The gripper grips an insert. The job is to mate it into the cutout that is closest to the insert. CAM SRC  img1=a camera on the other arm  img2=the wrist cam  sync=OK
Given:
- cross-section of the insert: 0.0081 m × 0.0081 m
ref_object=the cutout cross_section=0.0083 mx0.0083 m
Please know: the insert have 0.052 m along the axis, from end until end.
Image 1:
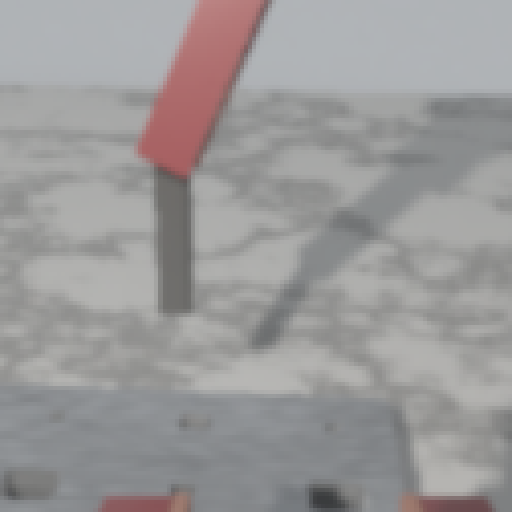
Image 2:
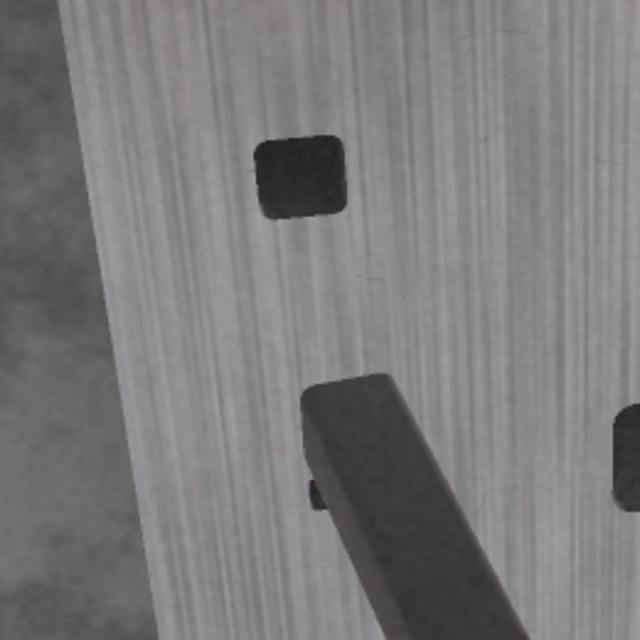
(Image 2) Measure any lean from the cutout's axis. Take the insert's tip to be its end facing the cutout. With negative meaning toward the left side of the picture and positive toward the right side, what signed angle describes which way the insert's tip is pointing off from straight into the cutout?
-10°

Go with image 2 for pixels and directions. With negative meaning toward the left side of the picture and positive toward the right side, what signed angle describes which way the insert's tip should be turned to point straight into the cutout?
+10°

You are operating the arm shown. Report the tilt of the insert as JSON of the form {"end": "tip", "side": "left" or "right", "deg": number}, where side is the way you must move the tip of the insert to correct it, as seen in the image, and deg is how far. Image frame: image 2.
{"end": "tip", "side": "right", "deg": 10}

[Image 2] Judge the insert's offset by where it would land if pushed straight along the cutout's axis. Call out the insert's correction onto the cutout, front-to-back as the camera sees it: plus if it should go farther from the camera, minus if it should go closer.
-4.7 mm
